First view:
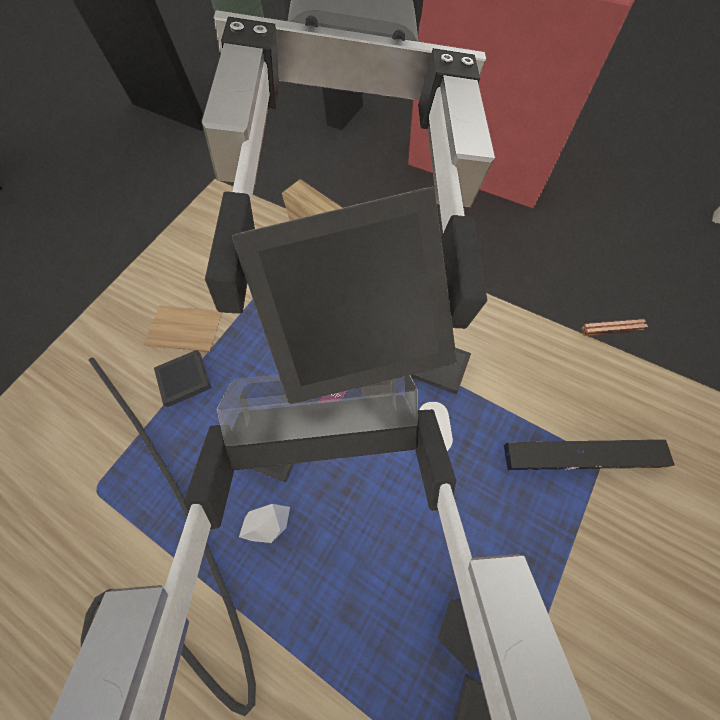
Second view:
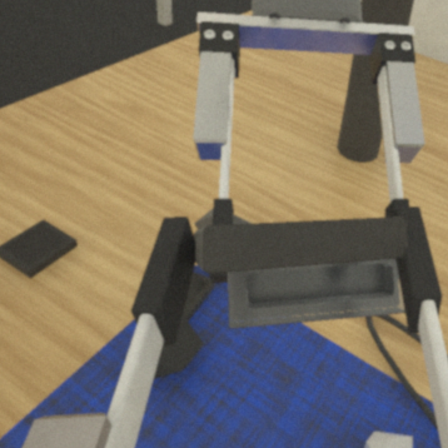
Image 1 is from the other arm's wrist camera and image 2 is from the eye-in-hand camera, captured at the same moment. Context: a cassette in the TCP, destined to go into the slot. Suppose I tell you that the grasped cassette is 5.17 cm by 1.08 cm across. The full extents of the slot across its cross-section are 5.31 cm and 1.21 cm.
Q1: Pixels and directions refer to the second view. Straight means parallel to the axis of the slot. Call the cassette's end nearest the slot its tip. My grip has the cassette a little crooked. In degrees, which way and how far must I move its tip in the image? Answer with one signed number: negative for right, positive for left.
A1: -9°
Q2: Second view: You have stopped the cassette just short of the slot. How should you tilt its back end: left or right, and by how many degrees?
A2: Left, 9°
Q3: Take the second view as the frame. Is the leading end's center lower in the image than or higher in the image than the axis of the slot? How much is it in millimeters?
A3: 15.2 mm higher
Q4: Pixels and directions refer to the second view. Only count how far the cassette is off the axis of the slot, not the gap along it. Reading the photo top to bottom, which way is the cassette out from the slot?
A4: Toward the top
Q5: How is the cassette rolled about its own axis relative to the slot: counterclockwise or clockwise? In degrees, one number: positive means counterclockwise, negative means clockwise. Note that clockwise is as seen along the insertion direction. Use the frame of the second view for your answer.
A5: 0
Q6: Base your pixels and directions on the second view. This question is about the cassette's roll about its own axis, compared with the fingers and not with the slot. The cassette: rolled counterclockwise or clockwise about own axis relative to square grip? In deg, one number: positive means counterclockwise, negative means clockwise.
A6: 1
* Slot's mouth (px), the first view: (318, 383)
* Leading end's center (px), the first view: (371, 376)
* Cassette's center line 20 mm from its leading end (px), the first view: (356, 315)
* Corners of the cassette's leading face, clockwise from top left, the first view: (290, 389), (447, 350), (458, 363), (287, 405)
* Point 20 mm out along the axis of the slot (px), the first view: (312, 329)
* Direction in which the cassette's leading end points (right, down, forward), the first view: [0.22, 0.90, 0.39]
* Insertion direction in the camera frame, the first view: [0.06, 0.93, 0.37]
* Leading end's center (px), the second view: (273, 242)
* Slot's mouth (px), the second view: (322, 284)
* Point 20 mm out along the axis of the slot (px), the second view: (331, 291)
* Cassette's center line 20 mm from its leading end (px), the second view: (286, 242)
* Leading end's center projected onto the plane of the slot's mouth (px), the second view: (272, 241)
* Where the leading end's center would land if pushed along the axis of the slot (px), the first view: (372, 400)
